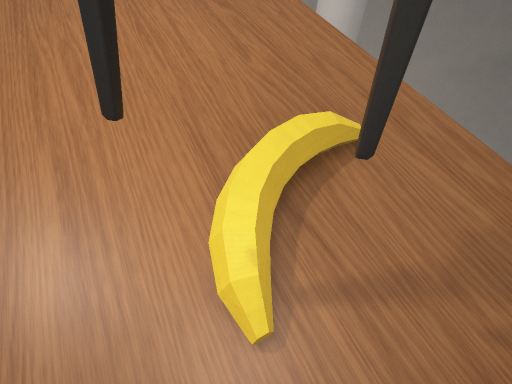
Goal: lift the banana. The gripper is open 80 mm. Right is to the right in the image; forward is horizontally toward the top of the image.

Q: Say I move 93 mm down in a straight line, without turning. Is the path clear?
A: No
